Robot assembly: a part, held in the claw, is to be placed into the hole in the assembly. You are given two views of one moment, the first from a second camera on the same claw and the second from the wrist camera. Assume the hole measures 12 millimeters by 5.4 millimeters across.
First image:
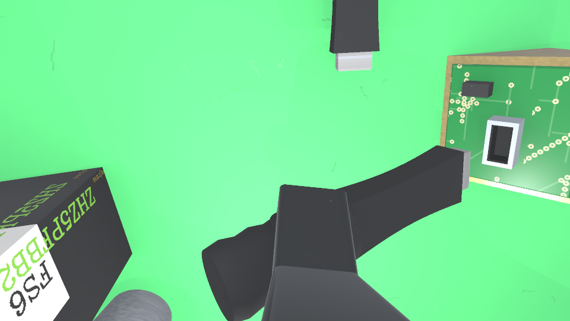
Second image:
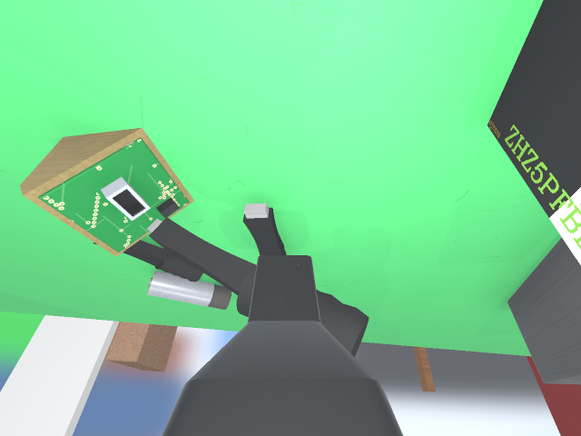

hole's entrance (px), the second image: x=129, y=203
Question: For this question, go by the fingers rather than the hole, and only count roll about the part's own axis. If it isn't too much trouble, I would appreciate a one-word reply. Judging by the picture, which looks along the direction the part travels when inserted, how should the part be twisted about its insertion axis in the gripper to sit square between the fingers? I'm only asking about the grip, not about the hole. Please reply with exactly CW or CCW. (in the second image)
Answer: CW
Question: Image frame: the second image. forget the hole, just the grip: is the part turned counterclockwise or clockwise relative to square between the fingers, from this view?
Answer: counterclockwise
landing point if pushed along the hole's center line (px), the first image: x=489, y=143
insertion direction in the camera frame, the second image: [-0.68, -0.53, 0.51]
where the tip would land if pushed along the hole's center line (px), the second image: x=136, y=199
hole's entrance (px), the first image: x=499, y=144
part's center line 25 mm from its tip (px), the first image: x=403, y=195
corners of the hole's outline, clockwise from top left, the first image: x=493, y=126, x=511, y=128, x=506, y=162, x=488, y=159
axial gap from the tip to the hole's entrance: 25.5 mm
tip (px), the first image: x=462, y=166
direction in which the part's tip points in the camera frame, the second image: [-0.83, -0.32, 0.46]
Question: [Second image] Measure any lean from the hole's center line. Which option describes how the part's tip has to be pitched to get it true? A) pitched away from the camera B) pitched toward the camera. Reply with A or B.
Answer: B
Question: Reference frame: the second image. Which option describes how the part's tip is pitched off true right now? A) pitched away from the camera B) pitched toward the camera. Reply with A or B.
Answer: A
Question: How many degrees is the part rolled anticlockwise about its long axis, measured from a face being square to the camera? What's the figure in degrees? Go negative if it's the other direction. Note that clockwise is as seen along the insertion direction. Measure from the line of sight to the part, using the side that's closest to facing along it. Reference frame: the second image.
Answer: -8
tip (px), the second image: x=161, y=232
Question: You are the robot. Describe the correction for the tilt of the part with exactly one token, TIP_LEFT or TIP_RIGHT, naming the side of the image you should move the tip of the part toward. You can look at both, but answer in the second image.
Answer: TIP_RIGHT
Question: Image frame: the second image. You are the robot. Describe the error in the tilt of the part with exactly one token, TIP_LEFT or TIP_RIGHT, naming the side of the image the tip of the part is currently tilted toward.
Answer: TIP_LEFT
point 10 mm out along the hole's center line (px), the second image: x=138, y=215
